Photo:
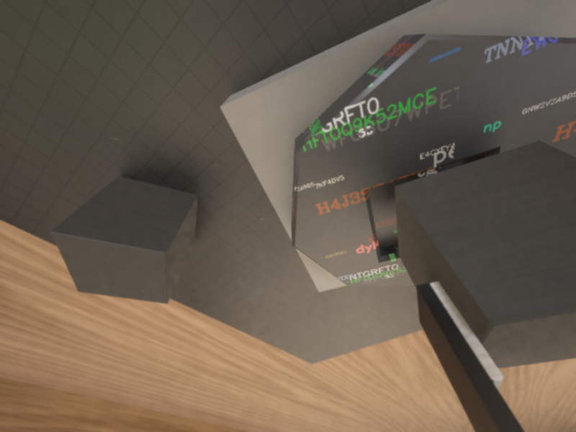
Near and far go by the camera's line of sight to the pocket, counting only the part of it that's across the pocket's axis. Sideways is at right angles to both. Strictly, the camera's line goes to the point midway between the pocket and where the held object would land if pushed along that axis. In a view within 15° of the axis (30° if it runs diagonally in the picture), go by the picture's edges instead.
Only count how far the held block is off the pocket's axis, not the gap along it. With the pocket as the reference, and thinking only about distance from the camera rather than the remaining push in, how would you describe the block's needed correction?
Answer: Further from the camera
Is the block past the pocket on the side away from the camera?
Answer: No
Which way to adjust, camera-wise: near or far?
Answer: Far.
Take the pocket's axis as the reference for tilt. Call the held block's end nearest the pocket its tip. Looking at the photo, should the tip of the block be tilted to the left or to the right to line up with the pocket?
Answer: To the left.
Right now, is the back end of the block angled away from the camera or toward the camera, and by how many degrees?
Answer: Away from the camera, 4 degrees
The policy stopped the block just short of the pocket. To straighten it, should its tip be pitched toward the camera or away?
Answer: Its tip should be pitched away from the camera.
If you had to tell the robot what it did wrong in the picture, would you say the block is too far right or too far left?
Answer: I'd say it's too far right.
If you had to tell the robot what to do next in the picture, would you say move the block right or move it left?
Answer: I'd say move it left.
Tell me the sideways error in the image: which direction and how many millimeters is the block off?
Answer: Right, 8.2 mm
